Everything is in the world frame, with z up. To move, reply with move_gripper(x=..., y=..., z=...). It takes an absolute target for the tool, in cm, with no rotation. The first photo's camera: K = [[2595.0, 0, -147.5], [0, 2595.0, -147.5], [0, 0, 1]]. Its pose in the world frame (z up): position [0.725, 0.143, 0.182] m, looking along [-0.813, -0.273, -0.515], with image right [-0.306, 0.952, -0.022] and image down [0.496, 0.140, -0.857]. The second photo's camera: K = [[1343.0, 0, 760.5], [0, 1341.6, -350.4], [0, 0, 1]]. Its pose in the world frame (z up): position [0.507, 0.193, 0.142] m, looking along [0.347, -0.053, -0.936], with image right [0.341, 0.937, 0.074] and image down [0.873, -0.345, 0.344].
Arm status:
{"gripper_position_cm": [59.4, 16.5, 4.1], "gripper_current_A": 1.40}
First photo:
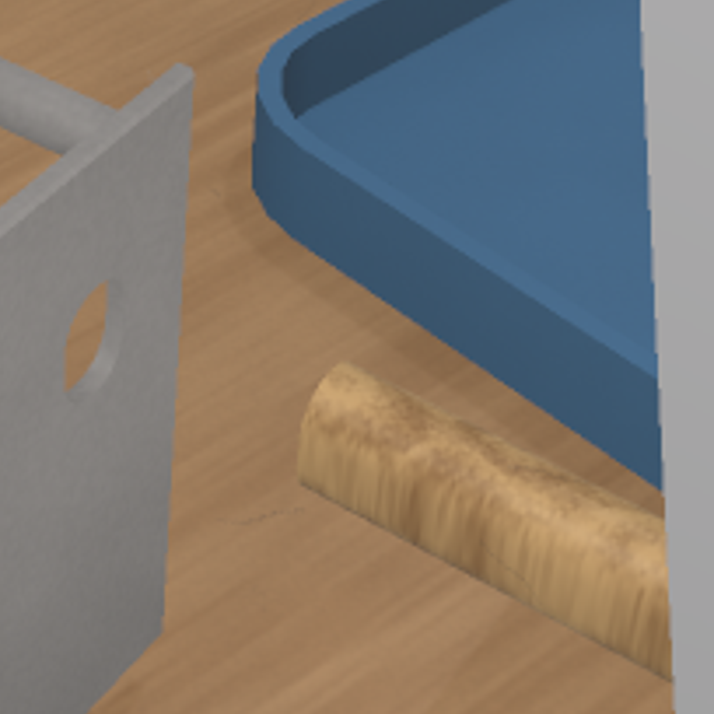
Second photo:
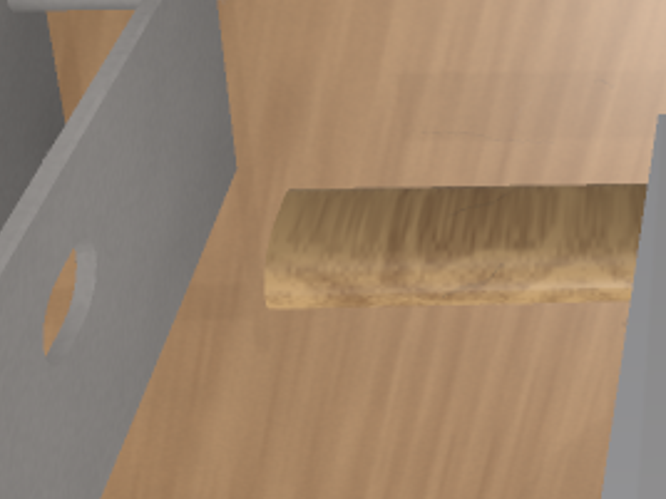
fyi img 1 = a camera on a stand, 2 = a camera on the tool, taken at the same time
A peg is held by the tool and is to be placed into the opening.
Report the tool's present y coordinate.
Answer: 16.5 cm

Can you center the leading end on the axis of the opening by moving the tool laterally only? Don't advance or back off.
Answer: move_gripper(x=59.8, y=16.3, z=4.2)
